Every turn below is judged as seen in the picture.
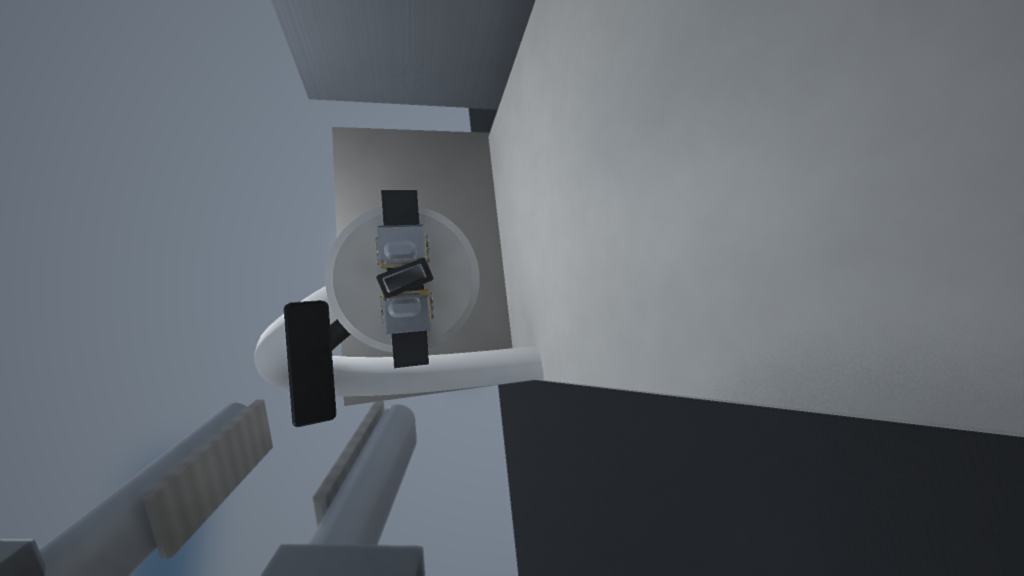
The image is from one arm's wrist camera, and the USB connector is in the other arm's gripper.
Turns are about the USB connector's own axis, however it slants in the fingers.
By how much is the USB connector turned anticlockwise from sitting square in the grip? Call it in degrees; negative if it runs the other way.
+18.5
